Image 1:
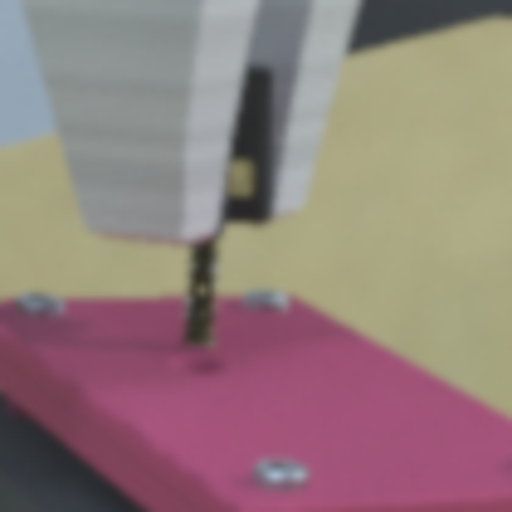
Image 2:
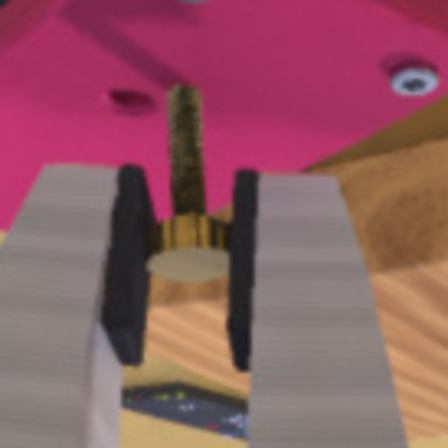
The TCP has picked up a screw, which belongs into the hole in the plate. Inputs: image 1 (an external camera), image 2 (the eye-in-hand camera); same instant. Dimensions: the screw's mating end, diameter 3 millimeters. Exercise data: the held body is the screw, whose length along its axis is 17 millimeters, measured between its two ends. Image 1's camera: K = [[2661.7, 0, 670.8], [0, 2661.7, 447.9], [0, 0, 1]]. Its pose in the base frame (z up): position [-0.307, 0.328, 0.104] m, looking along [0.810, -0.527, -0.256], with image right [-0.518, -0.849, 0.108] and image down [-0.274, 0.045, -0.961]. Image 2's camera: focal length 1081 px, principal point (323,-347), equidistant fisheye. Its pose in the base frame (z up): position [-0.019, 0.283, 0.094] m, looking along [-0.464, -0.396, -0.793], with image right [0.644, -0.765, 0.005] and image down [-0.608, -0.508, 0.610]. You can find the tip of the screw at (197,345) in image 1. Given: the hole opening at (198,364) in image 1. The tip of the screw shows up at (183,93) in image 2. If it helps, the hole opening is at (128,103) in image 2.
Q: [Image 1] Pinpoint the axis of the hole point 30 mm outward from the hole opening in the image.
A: (220,18)
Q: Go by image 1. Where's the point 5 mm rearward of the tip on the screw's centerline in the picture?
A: (201,289)
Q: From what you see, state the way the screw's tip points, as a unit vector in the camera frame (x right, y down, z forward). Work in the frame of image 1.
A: [-0.09, 0.99, 0.13]
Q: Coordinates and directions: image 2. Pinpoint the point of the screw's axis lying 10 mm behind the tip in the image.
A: (188,194)
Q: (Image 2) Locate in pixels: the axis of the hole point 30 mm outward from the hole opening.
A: (95,428)
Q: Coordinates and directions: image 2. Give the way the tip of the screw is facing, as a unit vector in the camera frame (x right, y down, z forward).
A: [-0.12, -0.56, 0.82]
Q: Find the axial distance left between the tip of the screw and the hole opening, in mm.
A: 0.3
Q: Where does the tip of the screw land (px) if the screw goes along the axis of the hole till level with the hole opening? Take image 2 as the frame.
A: (183,90)
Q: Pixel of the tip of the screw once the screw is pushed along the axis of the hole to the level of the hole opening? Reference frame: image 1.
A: (197,348)
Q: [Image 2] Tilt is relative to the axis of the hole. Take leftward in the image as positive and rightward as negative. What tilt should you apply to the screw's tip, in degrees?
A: -6°
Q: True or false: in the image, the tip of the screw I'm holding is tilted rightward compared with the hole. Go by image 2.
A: False
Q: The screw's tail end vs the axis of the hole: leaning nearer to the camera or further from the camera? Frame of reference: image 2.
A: nearer
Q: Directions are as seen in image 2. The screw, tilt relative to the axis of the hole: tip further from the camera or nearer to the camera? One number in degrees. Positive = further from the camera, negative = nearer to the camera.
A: 4
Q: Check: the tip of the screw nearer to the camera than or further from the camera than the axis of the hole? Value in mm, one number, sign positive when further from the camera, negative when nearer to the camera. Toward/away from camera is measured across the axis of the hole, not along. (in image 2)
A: -3.7
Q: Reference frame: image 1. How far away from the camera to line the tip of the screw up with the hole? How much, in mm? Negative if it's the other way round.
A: -6.0
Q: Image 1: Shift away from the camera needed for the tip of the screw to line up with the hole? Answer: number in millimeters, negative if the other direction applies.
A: -6.0
